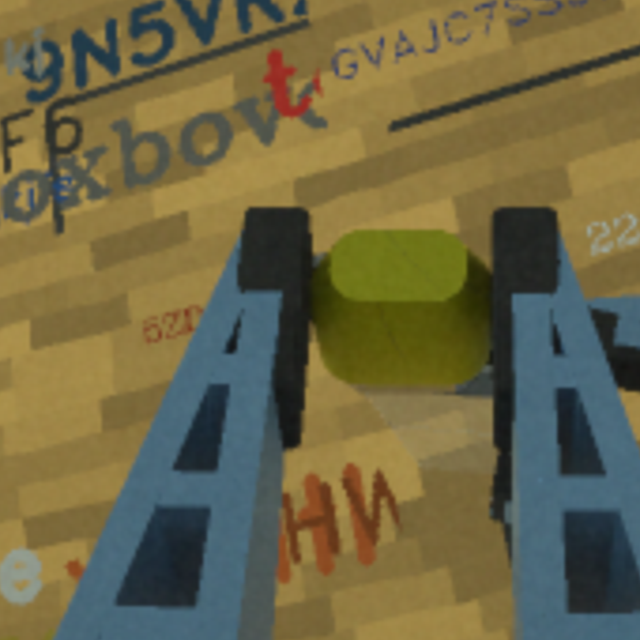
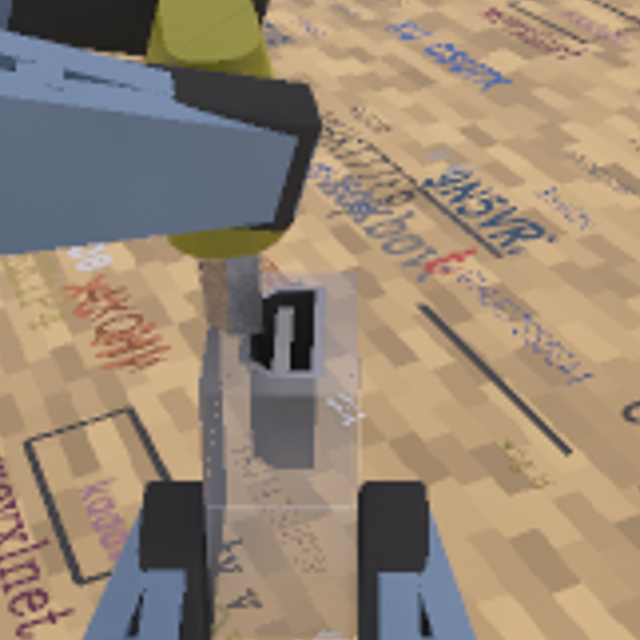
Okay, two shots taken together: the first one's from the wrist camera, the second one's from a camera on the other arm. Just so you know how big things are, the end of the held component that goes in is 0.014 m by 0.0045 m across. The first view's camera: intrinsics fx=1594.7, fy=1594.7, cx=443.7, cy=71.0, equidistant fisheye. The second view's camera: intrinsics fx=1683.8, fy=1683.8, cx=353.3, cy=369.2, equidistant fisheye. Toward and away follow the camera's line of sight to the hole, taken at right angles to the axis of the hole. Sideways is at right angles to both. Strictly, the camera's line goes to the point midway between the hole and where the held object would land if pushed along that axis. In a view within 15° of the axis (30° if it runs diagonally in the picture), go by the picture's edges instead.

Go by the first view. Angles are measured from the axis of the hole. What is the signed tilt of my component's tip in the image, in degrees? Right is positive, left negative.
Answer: -11°
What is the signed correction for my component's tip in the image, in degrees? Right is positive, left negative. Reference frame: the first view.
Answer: 11°
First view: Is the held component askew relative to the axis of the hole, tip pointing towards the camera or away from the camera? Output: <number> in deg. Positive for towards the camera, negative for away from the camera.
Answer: -9
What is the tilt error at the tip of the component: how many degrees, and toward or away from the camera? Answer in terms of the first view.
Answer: 9° away from the camera
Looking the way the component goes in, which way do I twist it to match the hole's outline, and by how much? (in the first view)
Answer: Clockwise, 10°
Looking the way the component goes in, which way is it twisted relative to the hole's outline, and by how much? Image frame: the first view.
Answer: Counterclockwise, 10°
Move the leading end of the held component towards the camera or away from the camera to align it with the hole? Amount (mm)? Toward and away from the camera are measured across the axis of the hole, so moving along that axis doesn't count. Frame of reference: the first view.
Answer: Away, 0.7 mm
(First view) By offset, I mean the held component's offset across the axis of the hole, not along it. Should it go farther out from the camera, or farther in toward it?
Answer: Farther out from the camera, 0.7 mm.
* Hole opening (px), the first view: (467, 341)
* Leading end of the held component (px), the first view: (407, 374)
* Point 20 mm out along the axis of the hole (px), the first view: (417, 250)
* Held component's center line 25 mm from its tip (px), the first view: (399, 270)
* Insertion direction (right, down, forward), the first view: [0.25, 0.56, 0.79]
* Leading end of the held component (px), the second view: (226, 284)
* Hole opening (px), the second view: (283, 330)
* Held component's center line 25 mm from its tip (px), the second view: (209, 31)
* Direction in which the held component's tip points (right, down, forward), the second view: [0.01, 0.73, 0.68]
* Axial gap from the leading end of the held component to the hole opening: 1.8 mm
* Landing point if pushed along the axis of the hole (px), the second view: (226, 303)
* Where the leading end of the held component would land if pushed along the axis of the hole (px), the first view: (412, 381)
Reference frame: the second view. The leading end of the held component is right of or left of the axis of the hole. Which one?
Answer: Left
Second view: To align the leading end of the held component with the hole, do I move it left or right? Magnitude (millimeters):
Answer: Right, 4.6 mm
